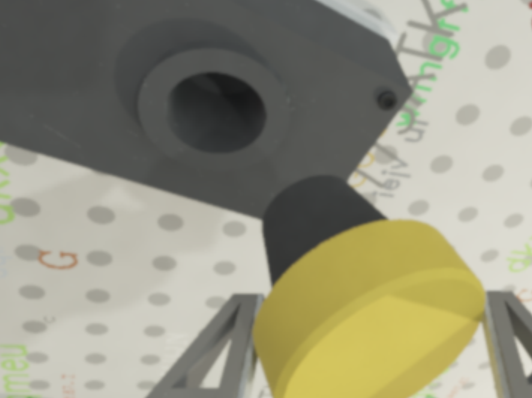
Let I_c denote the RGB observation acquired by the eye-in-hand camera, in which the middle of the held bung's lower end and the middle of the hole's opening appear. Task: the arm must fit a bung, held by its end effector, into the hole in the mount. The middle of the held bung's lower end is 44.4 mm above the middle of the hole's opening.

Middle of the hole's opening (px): [216, 115]
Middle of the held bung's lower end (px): [310, 215]
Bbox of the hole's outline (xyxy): [164, 72, 266, 153]
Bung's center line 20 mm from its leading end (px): [354, 294]
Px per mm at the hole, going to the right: 4.0
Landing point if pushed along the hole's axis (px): [296, 94]
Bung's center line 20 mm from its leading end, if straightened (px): [320, 303]
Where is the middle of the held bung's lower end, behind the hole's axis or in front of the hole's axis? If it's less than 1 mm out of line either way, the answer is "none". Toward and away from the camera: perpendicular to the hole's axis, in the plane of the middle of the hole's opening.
In front
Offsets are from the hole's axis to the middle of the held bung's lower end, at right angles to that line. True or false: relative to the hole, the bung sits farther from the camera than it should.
False
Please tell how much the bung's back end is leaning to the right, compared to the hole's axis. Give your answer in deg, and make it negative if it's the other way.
16
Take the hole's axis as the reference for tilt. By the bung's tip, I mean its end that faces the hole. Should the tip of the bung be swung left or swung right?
It should be swung right.
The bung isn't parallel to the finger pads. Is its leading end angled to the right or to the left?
Left
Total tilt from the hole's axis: 17 degrees
